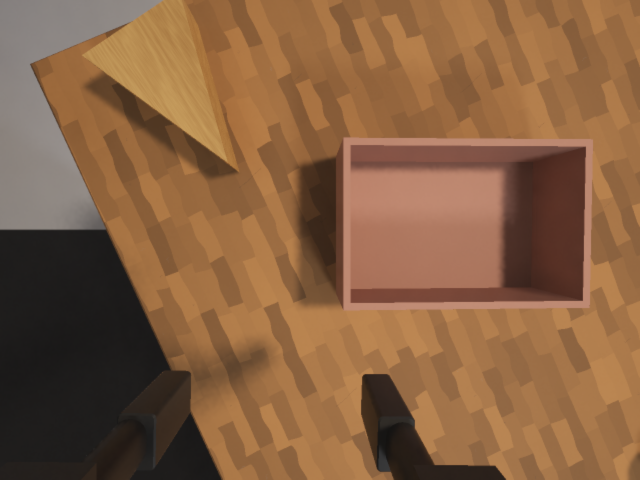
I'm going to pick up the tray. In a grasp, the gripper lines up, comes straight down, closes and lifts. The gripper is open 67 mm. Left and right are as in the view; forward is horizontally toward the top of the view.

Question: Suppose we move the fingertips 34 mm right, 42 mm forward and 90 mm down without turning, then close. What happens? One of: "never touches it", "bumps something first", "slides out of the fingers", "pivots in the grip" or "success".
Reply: success

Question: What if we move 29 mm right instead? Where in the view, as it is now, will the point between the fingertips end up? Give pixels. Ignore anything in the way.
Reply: (348, 392)

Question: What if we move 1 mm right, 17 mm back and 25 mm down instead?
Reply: (284, 405)

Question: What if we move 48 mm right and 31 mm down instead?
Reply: (380, 363)
